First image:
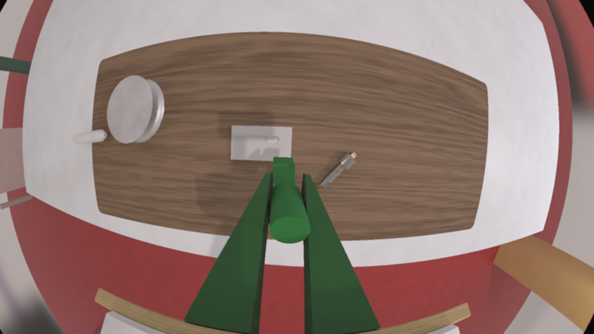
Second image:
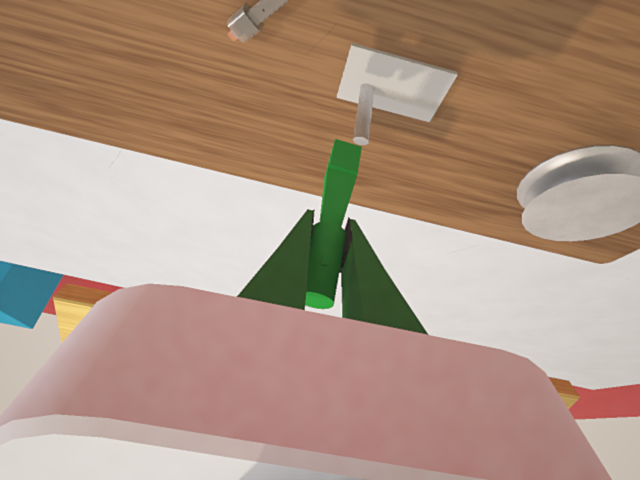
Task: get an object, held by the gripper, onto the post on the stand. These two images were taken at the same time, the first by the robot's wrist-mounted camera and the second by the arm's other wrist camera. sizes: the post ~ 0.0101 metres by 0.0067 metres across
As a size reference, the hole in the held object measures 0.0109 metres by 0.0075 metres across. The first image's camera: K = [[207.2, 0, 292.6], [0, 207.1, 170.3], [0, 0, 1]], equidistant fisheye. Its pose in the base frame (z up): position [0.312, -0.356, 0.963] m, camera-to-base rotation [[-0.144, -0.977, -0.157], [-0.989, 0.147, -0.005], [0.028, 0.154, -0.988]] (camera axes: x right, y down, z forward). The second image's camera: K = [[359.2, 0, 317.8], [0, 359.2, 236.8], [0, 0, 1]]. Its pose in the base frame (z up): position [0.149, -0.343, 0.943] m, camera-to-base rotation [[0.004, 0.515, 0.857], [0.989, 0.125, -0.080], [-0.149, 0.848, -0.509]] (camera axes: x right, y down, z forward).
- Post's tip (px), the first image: [272, 139]
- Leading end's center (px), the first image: [282, 164]
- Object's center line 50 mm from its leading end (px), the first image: [285, 187]
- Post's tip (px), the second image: [360, 141]
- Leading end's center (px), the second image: [345, 150]
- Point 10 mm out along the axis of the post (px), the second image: [359, 152]
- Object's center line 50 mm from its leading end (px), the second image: [331, 217]
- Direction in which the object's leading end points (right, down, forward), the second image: [0.17, -0.76, 0.62]
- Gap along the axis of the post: 30.6 mm
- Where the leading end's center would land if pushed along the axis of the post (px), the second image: [351, 112]
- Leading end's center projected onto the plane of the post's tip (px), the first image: [283, 160]
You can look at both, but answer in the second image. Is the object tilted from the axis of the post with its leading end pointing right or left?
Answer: Right
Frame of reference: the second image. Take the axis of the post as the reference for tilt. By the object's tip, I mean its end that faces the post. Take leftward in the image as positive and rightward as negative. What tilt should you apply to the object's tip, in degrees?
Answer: 2°
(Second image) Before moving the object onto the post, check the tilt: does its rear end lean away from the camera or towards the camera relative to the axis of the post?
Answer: Towards
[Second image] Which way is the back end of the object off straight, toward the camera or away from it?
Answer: Toward the camera, by 8°.
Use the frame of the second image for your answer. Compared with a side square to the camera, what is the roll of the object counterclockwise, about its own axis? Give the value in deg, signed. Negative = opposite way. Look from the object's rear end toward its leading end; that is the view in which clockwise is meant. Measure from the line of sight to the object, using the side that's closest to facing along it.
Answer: -6
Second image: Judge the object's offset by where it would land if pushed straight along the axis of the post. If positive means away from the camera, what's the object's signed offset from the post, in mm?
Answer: -20.9 mm
